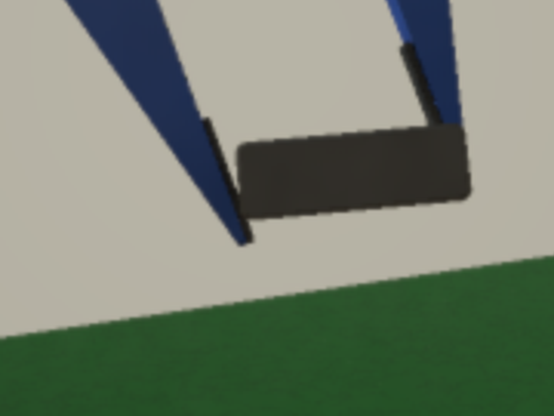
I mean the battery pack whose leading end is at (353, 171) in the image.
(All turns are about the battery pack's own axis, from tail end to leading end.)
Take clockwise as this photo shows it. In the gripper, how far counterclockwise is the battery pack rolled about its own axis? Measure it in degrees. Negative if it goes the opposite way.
-15
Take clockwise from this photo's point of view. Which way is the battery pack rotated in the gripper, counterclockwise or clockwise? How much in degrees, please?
15° clockwise
